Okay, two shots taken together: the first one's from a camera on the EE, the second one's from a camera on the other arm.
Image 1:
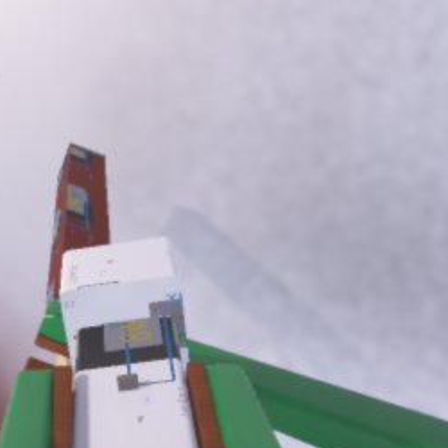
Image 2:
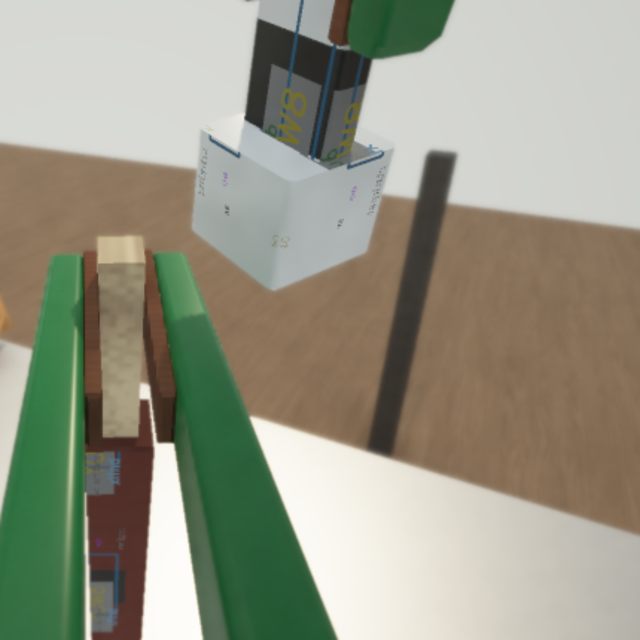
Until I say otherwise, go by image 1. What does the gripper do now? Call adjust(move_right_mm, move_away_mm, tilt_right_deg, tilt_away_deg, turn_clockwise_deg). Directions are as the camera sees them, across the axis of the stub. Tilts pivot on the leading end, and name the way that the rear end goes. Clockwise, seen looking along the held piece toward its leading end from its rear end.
adjust(-8.5, 20.1, 0, 0, 29)
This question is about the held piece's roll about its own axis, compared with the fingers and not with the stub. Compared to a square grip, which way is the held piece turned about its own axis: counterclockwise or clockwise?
counterclockwise
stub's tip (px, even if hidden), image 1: [76, 394]
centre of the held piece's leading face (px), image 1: [123, 293]
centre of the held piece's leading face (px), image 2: [276, 240]
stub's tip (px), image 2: [120, 249]
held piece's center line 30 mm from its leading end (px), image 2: [315, 21]
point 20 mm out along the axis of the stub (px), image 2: [122, 117]
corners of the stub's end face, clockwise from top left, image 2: [97, 236], [142, 235], [145, 262], [98, 263]
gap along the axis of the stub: 1.2 mm
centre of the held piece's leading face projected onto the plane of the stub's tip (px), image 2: [275, 247]
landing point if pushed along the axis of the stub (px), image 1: [123, 290]
